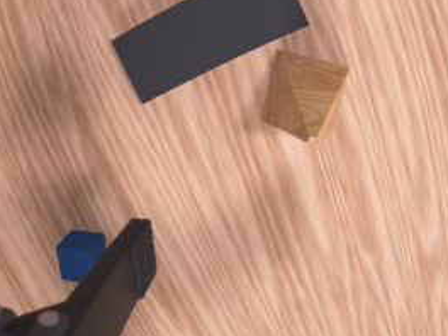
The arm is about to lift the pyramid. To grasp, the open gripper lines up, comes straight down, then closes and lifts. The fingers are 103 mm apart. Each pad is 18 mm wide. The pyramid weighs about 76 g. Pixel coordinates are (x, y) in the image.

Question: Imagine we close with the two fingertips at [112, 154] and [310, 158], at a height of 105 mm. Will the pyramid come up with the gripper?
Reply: No.
